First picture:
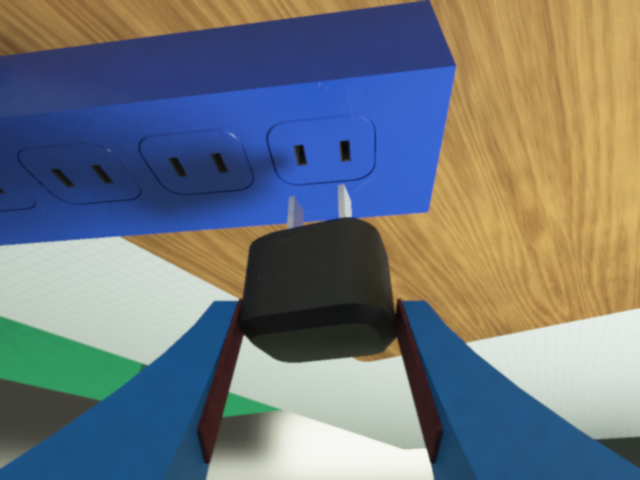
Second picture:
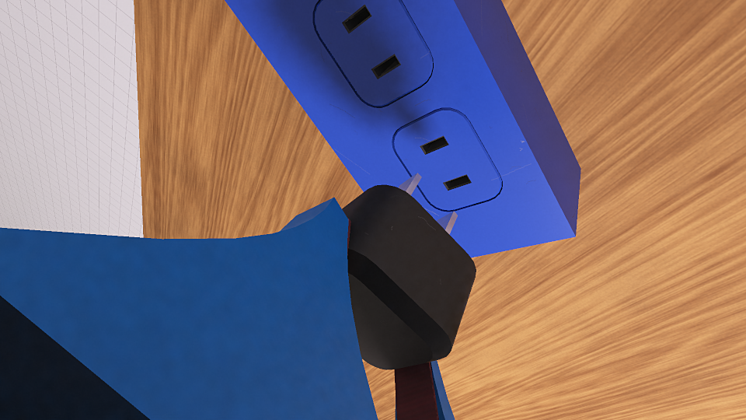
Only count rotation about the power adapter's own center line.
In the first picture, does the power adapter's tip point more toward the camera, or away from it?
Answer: away
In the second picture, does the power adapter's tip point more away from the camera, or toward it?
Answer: away
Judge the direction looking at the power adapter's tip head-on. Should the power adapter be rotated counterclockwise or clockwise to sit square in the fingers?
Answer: counterclockwise
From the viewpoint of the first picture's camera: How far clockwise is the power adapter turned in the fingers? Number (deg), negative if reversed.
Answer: -19.2
